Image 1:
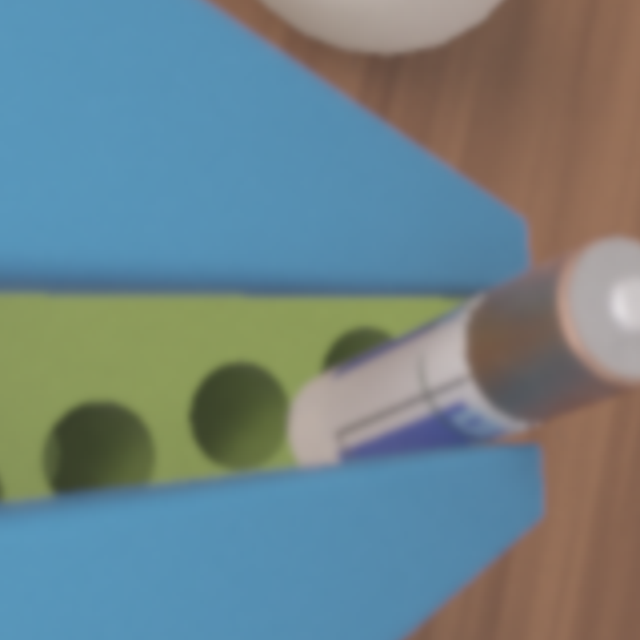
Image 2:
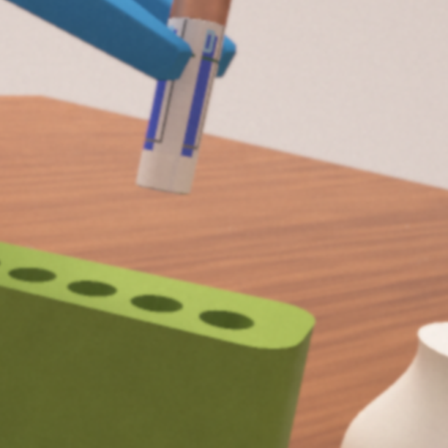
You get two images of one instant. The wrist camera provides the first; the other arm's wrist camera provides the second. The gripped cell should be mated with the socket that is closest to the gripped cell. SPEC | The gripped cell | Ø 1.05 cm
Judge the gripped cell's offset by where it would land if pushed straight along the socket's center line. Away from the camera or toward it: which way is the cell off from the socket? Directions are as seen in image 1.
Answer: toward
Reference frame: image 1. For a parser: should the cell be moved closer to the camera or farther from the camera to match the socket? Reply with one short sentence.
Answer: It should be moved farther from the camera.
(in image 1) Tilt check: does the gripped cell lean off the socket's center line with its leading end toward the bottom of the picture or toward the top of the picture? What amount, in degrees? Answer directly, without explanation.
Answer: down, 10°
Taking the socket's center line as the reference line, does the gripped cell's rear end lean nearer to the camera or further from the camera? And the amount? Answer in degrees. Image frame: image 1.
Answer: nearer, 1°
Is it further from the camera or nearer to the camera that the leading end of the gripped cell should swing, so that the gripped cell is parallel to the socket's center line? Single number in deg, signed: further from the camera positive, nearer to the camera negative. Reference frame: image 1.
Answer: -1
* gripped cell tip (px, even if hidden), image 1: (342, 432)
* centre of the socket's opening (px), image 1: (241, 415)
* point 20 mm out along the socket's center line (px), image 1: (332, 411)
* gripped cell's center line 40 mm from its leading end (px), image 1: (595, 322)
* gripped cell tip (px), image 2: (162, 190)
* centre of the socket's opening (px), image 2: (156, 303)
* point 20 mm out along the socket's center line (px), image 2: (168, 207)
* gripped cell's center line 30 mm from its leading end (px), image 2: (196, 26)
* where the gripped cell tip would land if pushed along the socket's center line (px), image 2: (148, 304)
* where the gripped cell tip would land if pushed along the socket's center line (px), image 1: (234, 434)
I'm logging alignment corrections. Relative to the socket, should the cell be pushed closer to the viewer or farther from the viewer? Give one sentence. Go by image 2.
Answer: It should be pushed farther from the viewer.
